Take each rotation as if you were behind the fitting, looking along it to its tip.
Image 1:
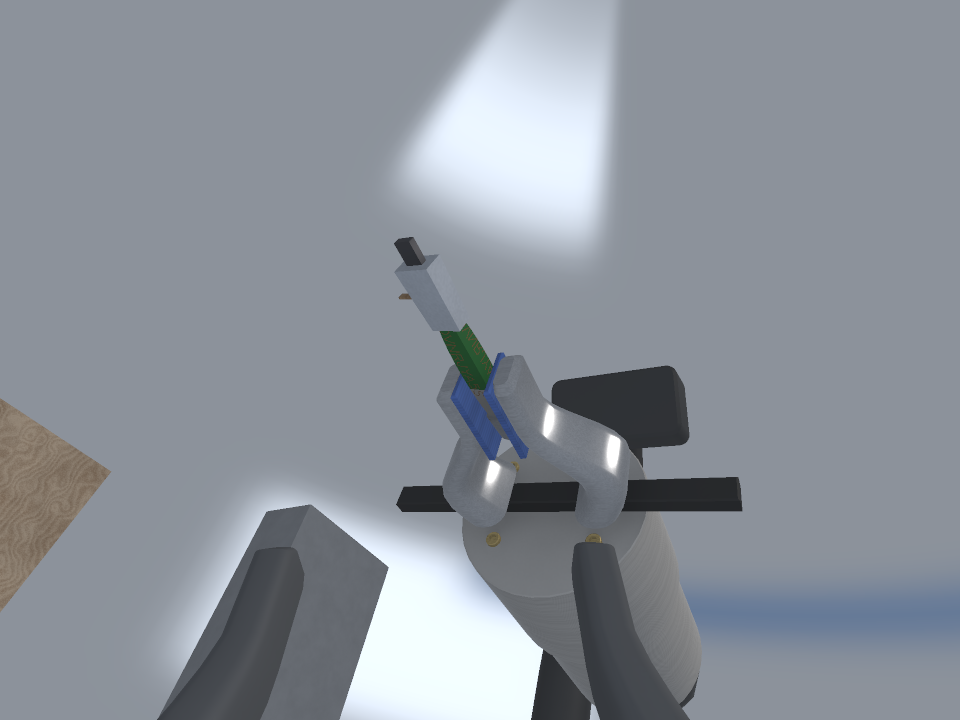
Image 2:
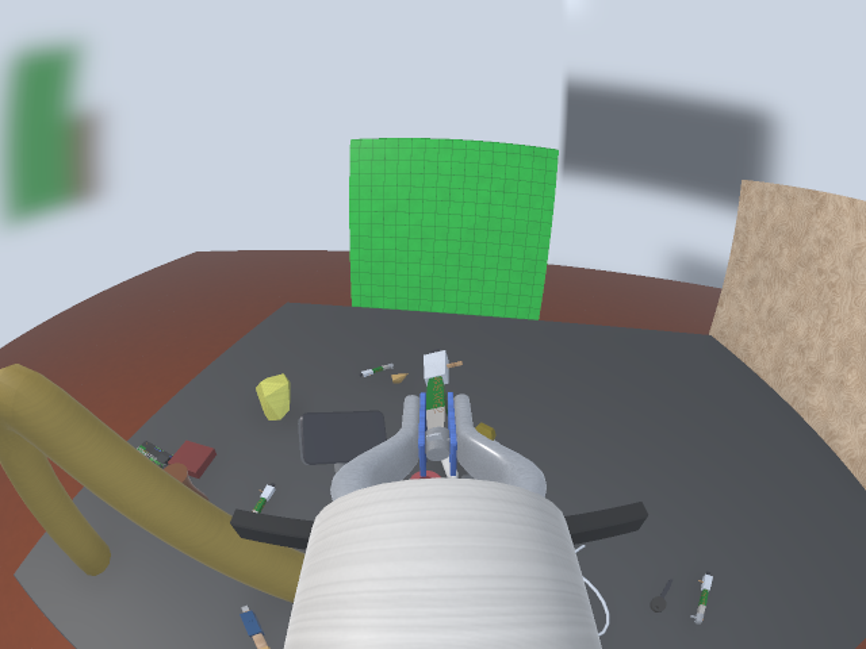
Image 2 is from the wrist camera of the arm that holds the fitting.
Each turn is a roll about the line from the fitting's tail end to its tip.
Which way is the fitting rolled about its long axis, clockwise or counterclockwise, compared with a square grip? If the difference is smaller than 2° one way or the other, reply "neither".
Counterclockwise
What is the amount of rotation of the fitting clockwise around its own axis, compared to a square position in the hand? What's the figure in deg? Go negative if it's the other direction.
-14
